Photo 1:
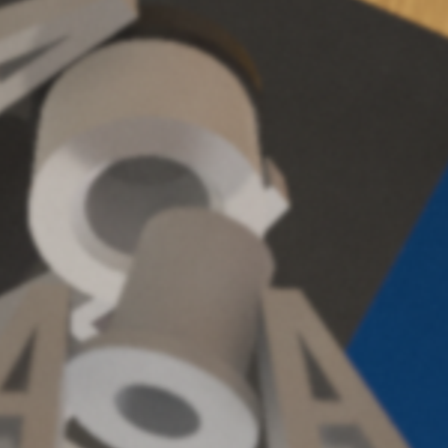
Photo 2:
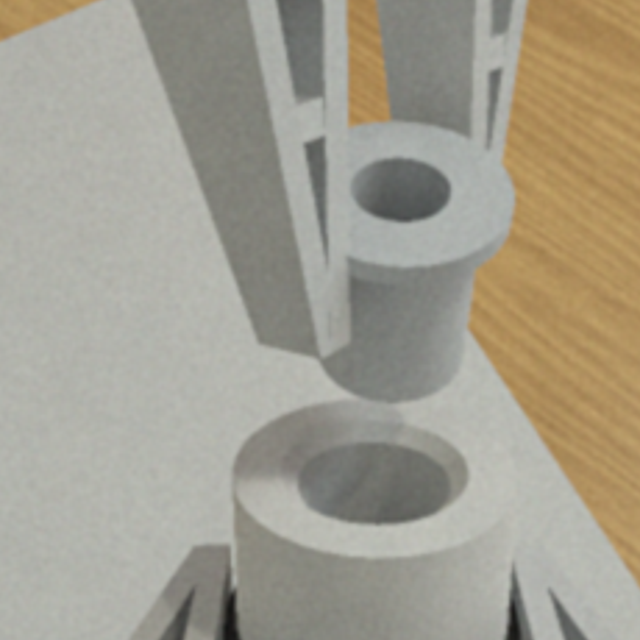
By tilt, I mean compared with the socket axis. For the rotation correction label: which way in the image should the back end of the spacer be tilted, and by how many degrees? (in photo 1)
Right, 16°

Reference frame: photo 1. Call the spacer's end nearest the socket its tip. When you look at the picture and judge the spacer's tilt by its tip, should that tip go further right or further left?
The tip should go further left.

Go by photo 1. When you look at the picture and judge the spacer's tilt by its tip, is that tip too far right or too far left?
The tip is too far right.

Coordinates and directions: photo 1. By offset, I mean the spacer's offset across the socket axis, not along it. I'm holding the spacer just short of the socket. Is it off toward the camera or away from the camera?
It's off toward the camera.

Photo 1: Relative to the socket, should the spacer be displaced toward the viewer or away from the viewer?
Away from the viewer

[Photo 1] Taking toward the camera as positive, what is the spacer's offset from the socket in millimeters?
2.3 mm

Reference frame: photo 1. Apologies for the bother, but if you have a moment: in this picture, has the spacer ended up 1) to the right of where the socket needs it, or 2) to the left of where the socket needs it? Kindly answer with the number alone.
1

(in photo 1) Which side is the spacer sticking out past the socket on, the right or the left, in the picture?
right

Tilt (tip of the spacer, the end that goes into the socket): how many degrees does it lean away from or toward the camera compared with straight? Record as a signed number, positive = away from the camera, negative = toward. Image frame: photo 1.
-12°

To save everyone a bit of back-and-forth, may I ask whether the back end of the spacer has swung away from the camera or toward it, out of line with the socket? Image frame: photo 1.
Away

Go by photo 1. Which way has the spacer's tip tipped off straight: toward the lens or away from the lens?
Toward the lens, by 12°.
